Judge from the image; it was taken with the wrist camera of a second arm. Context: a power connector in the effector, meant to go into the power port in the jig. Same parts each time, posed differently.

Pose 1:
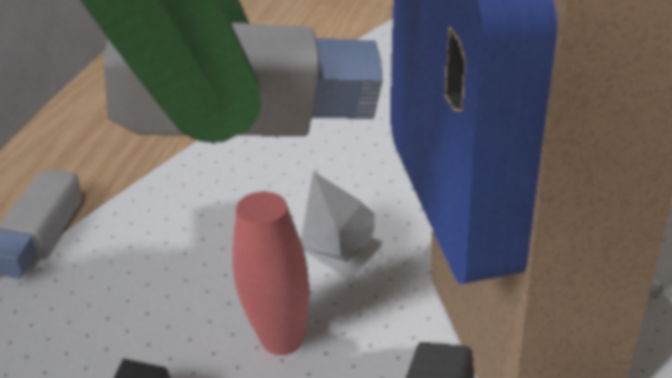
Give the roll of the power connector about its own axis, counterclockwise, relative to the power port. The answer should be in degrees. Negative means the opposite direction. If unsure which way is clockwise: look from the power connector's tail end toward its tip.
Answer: -12

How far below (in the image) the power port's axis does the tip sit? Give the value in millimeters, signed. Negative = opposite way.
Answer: 0.7

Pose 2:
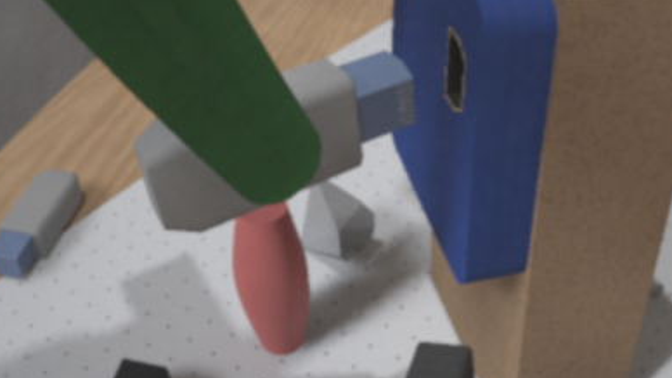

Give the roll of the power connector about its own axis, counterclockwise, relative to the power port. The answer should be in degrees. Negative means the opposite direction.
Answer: 1

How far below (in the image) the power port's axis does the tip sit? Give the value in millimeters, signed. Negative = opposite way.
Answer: 2.4

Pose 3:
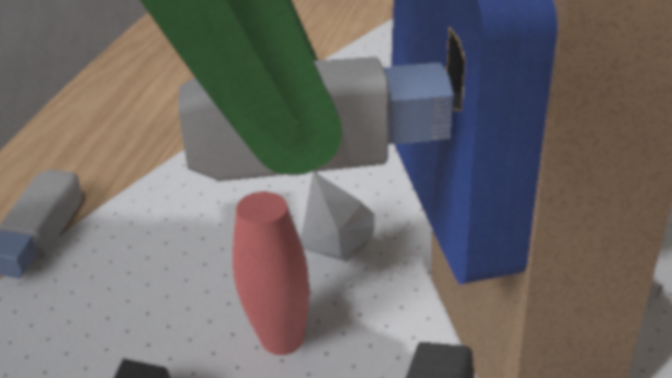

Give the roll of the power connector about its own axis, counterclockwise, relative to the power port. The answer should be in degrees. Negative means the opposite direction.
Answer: 0

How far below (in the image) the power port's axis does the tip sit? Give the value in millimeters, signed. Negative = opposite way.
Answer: 6.1

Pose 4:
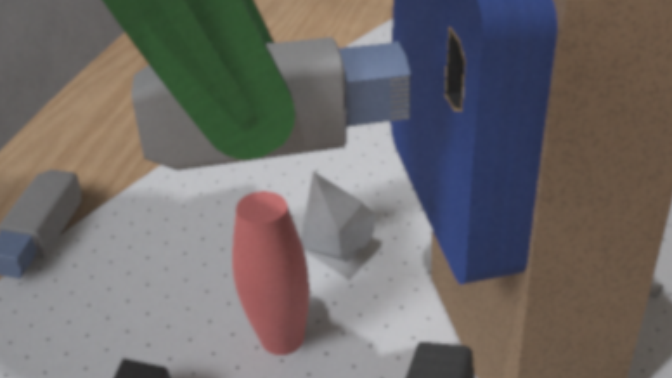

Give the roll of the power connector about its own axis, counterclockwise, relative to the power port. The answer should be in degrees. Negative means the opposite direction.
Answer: -1

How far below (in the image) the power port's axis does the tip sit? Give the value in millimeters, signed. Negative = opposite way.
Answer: 1.3

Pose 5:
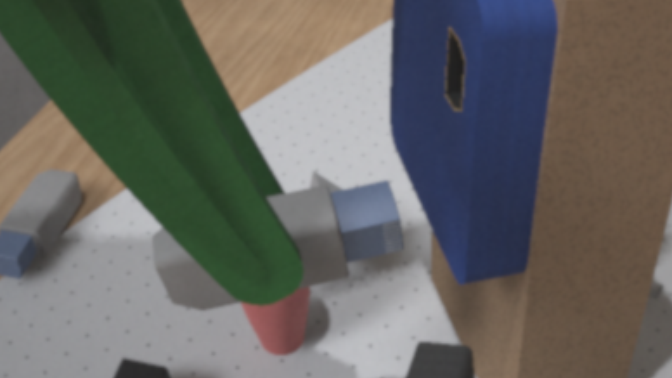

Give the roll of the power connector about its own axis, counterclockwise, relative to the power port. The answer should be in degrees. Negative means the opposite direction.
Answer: -8

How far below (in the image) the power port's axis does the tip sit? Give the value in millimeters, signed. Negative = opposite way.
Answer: 28.1

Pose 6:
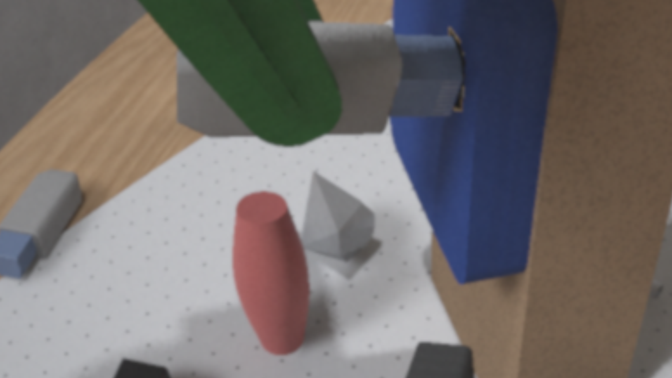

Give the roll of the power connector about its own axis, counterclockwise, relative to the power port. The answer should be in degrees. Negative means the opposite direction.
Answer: -17

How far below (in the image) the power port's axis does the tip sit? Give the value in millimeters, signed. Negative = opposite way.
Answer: 1.3

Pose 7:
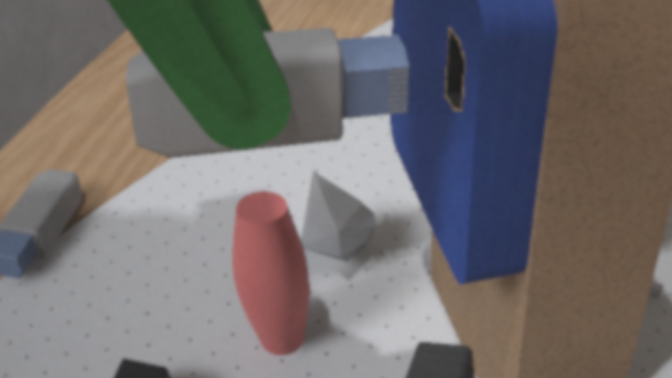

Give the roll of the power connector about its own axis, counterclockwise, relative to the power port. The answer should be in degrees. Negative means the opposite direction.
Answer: 0

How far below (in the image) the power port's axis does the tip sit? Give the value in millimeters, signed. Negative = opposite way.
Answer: 0.0

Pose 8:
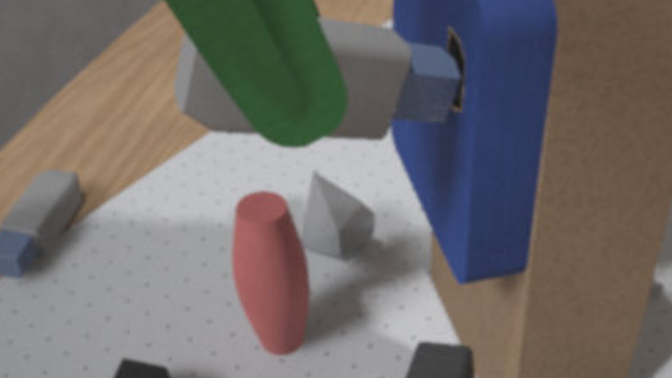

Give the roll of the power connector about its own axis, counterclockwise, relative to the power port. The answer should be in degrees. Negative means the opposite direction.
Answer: 0

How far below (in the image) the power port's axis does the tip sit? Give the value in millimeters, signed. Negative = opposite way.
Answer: 2.9
